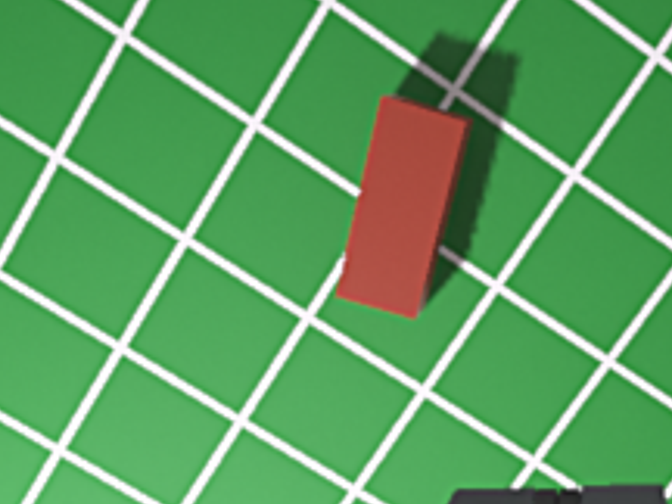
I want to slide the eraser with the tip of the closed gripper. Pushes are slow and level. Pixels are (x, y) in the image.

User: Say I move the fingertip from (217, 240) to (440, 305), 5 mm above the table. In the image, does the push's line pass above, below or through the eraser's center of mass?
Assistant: Below it

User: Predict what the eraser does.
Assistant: It slides, and turns counterclockwise by about 55° (seen from above).
